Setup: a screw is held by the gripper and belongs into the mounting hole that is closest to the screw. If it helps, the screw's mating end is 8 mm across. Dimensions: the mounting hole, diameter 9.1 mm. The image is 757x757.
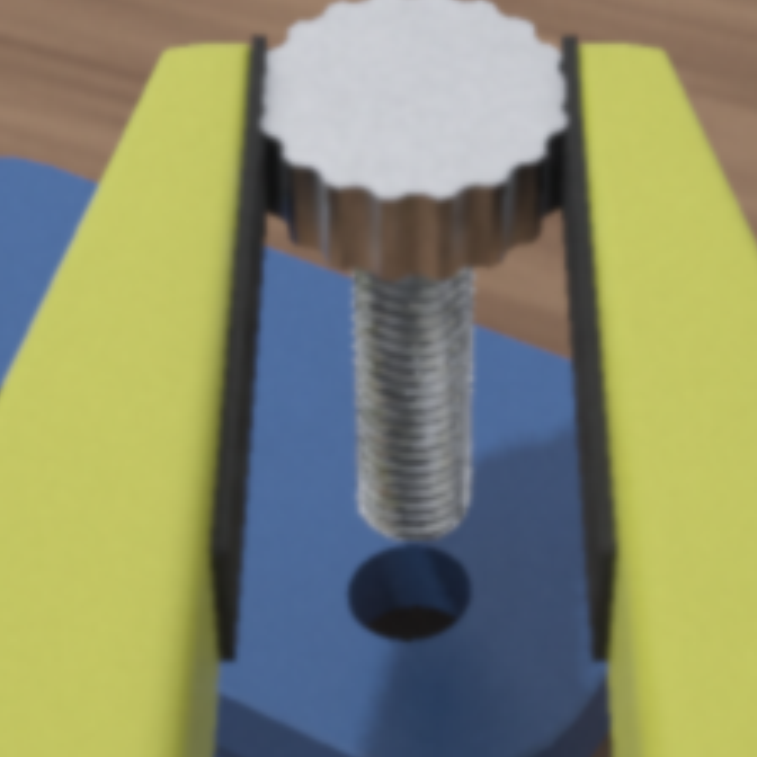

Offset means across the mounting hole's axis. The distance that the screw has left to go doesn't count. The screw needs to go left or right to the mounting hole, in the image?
Left

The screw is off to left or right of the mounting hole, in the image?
Right

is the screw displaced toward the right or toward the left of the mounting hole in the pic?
toward the right

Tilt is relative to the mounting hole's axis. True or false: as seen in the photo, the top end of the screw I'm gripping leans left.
False

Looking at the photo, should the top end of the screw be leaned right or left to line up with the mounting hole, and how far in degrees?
Left, 3°

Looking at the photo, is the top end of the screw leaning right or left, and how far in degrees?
Right, 3°

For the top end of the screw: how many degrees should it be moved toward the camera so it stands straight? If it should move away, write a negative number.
-4°
